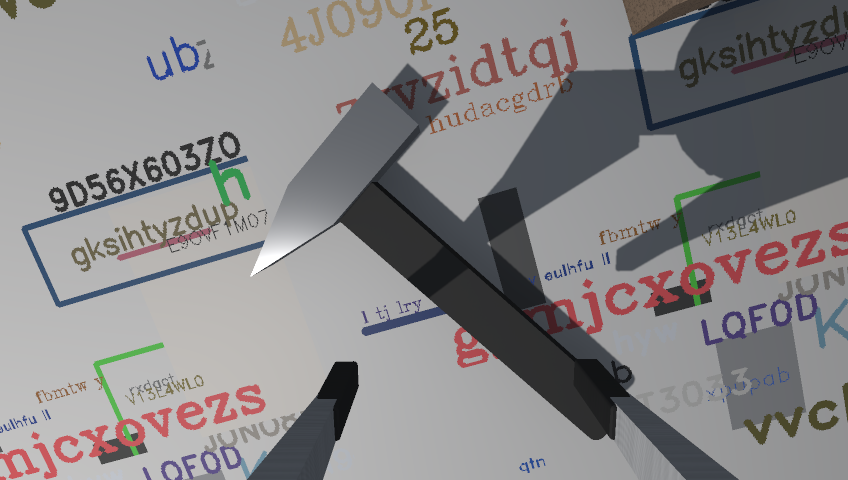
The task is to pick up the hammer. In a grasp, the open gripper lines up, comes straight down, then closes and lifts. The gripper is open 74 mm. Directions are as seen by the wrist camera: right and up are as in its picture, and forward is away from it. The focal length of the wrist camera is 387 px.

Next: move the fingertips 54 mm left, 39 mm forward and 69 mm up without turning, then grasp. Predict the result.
It's held firmly, and lifts cleanly.

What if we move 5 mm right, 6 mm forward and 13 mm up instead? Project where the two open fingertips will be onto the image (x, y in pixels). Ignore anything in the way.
[374, 333] and [580, 331]

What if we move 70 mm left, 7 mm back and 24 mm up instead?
[143, 310] and [367, 307]

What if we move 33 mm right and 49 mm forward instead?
[445, 338] and [603, 336]

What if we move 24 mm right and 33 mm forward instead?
[427, 347] and [600, 346]

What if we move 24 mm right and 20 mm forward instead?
[427, 356] and [614, 355]

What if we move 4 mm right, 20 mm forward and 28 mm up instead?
[376, 285] and [563, 283]
